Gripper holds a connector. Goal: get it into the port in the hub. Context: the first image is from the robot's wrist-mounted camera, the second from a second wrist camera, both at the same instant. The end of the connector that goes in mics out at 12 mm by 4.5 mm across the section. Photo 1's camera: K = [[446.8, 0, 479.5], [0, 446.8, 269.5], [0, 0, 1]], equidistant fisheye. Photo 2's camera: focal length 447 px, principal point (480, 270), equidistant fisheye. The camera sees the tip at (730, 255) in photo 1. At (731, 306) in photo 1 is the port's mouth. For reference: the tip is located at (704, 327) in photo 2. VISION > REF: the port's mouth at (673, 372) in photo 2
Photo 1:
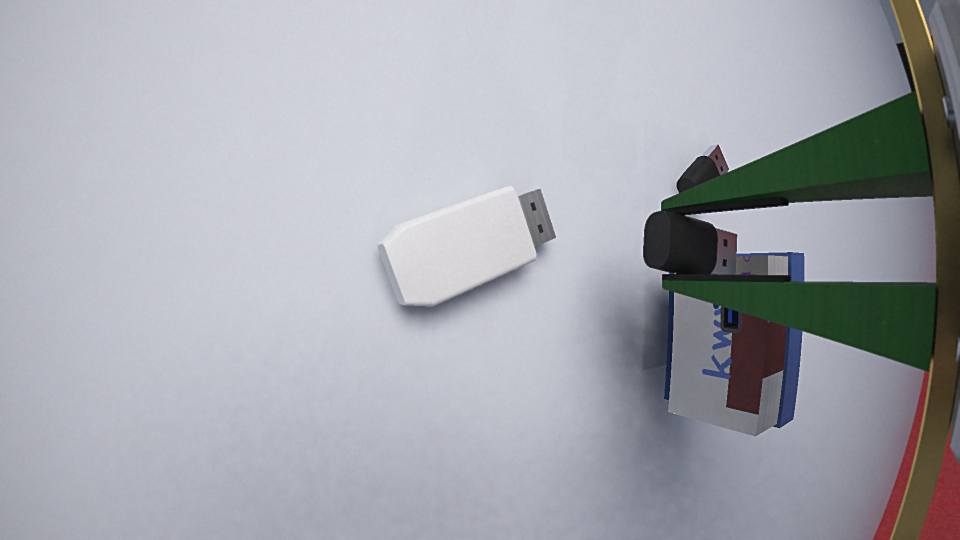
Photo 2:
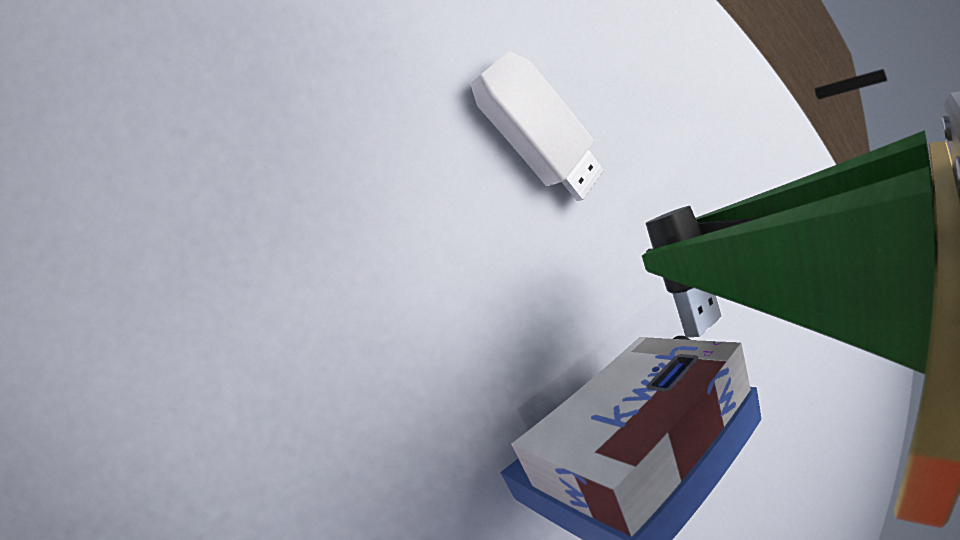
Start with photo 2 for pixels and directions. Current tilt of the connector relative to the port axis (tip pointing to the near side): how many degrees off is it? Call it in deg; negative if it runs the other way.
+8
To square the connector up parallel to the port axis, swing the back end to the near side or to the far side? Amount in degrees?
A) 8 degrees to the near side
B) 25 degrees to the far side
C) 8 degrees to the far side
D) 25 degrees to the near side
A
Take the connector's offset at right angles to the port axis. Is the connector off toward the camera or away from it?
away
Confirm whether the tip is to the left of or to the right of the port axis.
Right
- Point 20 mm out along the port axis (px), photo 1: (692, 310)
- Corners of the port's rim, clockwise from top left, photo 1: (724, 284), (739, 284), (738, 329), (723, 327)
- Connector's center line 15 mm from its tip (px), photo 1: (697, 248)
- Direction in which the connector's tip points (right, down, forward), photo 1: [0.92, 0.11, 0.37]
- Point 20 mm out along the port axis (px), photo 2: (650, 298)
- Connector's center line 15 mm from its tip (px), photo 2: (687, 271)
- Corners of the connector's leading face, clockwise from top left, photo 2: (685, 338), (708, 318), (722, 317), (699, 337)
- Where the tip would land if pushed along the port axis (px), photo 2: (707, 340)
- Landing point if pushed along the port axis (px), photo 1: (737, 256)
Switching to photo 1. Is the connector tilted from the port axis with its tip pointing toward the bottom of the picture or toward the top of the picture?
Down
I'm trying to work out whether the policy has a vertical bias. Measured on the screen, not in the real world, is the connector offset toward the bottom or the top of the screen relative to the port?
Top
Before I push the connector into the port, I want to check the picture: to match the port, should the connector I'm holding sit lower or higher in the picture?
lower
